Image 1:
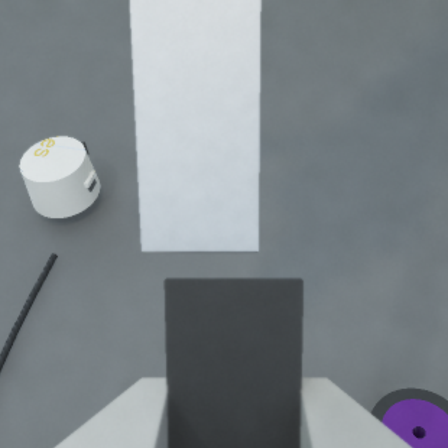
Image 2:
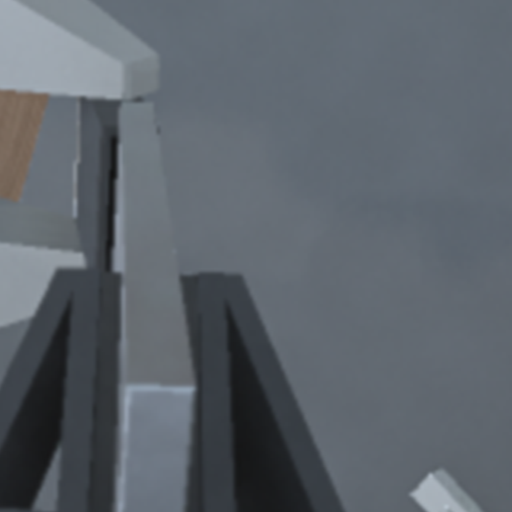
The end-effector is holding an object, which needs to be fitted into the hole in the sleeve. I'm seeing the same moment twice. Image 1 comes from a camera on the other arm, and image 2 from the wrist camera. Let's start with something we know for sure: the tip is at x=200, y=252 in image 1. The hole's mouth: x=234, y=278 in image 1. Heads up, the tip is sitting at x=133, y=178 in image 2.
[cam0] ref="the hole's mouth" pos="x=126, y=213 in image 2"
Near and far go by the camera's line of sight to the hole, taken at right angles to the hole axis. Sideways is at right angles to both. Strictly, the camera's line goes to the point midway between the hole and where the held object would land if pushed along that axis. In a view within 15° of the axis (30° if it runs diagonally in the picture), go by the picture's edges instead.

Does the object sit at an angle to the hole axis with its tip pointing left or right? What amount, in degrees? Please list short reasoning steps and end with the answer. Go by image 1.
Tip at x=200, y=252
30 mm back along its center line: x=197, y=57
If it were straight, that would be at x=198, y=64
The difference has a component of 0.8 px left
At about 6.27 px/mm, that's 0.8 / 6.27 = 0.1 mm
Its rear end leans asin(0.1 / 30) = 0° that way
Answer: 0°
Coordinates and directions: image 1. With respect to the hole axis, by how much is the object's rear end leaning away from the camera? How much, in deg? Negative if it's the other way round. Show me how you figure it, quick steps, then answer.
If it were straight, the object would be seen about 93° from end-on
It's seen about 87° from end-on
Its rear end leans 93 - 87 = 6° towards the camera, so its tip points away from the camera
Answer: -6
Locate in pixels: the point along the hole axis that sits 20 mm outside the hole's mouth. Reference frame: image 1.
x=234, y=156
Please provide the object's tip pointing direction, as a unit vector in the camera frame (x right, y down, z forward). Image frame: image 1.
[0.00, 0.97, 0.25]
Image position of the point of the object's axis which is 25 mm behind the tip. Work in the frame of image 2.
x=136, y=235
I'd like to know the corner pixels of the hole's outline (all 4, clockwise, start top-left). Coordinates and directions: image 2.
x=111, y=135, x=148, y=136, x=140, y=287, x=104, y=287
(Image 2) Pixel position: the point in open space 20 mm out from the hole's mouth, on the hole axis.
x=143, y=259
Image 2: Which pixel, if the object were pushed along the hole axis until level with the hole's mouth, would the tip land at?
x=129, y=170
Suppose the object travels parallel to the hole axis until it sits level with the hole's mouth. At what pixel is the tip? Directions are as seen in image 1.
x=201, y=278
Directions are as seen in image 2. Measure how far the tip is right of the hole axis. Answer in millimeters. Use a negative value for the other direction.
2.5
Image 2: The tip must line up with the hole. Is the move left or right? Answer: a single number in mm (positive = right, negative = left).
-2.5
